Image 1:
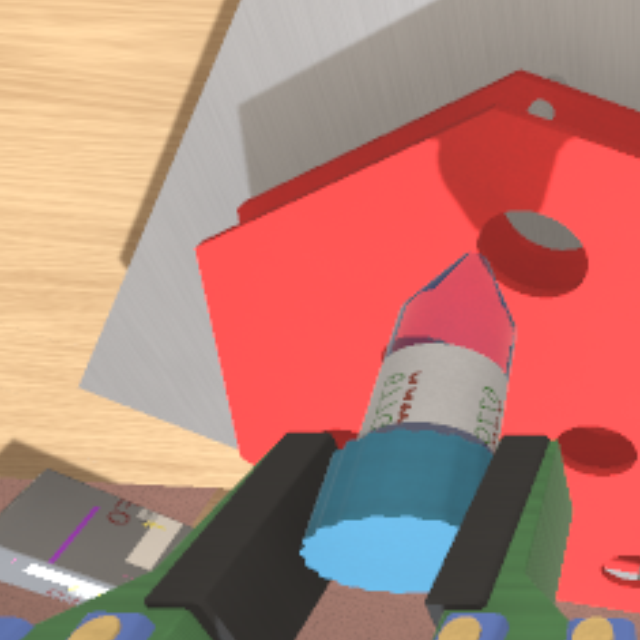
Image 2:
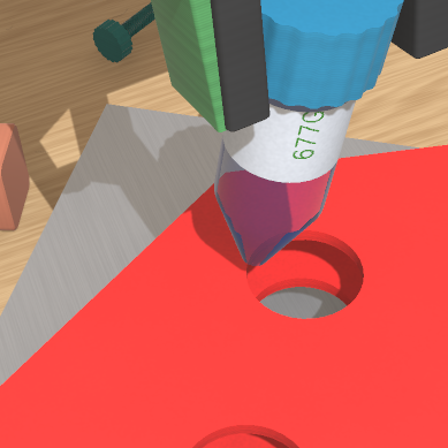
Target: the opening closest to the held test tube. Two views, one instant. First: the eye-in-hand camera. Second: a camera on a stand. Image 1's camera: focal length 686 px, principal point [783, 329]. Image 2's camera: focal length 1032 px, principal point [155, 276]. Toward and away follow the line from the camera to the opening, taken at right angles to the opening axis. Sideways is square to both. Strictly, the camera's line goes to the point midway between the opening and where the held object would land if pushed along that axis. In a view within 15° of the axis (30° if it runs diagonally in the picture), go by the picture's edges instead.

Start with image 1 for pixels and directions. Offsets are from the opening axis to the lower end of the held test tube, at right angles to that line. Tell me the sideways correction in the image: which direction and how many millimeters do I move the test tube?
Right, 10.2 mm

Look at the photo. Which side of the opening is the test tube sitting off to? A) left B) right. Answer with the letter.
A

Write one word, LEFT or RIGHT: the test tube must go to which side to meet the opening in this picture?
RIGHT

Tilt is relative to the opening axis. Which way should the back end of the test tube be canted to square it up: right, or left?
It should be canted left.

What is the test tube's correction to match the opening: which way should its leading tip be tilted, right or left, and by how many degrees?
Right, 9.1 degrees

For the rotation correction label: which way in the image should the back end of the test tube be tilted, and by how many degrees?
Left, 9.1°
